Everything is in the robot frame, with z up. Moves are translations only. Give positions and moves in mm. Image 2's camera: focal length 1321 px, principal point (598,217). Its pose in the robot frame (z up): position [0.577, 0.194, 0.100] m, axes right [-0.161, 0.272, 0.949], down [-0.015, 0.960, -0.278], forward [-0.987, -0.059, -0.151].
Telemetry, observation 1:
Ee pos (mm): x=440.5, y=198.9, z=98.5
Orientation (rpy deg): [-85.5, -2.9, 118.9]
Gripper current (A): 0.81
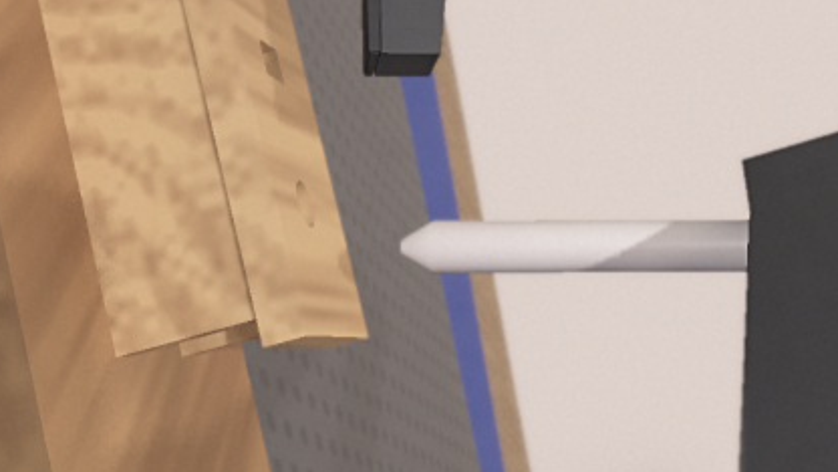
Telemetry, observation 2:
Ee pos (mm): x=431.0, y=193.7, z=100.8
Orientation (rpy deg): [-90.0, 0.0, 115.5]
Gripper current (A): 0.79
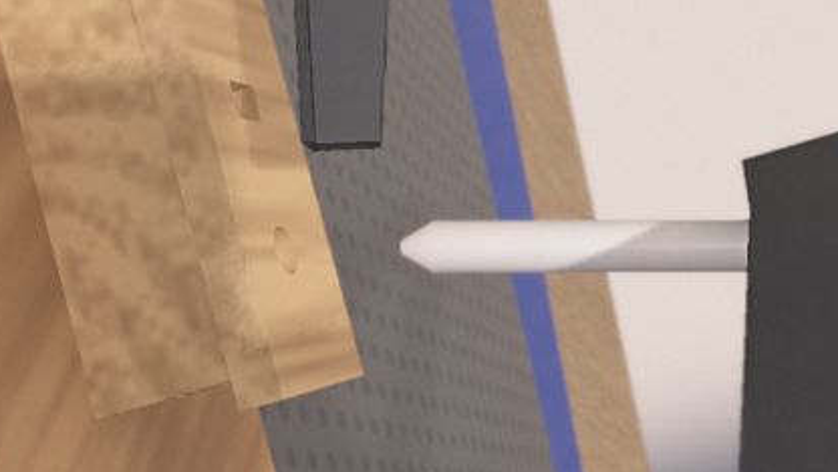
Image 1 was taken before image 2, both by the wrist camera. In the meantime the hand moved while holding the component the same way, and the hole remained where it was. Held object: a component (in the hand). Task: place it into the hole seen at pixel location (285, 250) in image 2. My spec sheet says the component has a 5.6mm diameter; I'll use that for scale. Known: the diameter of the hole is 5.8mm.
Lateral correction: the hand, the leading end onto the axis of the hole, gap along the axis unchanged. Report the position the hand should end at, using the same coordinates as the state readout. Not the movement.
x=420.8, y=189.4, z=100.8
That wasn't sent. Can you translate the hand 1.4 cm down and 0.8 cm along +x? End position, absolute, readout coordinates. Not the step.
x=439.0, y=193.7, z=86.8
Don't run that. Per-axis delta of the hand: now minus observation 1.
x=-9.5, y=-5.2, z=2.3
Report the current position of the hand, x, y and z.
x=431.0, y=193.7, z=100.8
